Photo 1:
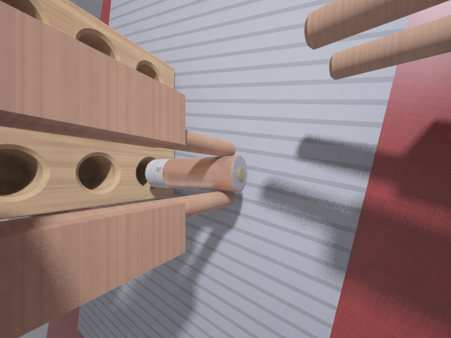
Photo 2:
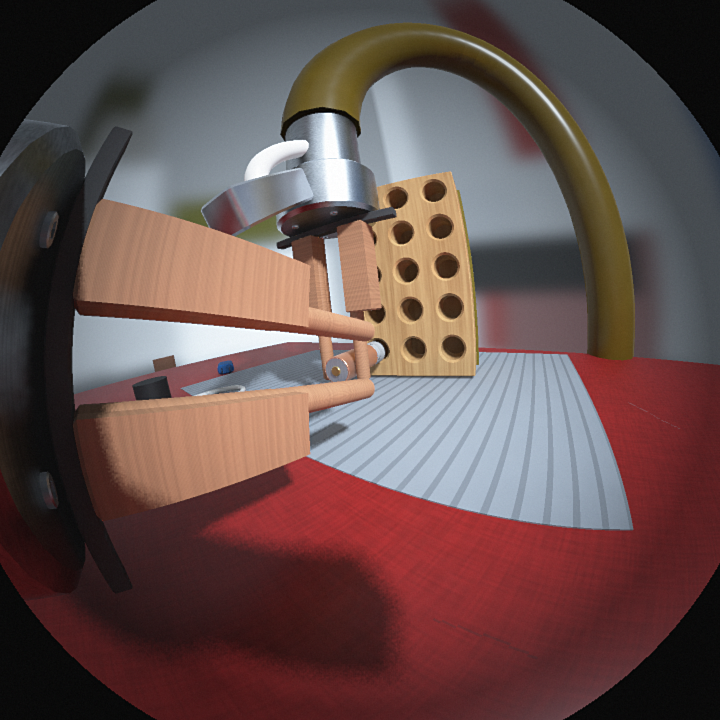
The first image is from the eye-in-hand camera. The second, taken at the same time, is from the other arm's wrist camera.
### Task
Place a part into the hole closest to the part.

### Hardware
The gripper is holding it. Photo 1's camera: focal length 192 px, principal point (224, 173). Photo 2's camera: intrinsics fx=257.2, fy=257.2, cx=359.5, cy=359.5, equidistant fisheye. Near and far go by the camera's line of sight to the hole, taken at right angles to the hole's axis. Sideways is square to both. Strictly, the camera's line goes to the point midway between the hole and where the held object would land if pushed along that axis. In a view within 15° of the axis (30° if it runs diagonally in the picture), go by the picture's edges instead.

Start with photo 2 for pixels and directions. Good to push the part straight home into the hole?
Yes. It's lined up and straight, so slide it straight in.
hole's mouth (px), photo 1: (150, 173)
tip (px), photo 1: (156, 173)
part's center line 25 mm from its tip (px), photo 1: (181, 173)
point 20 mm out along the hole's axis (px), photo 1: (169, 173)
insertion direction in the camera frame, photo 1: [-0.86, 0.00, 0.51]
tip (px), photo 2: (374, 352)
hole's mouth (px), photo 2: (377, 350)
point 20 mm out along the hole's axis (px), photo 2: (369, 354)
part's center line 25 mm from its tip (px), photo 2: (363, 357)
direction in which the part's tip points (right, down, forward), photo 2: [0.45, -0.22, 0.87]
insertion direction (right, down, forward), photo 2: [0.44, -0.22, 0.87]
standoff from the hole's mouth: 6.8 mm
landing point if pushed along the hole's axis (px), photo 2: (377, 350)
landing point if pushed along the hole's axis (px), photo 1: (150, 173)
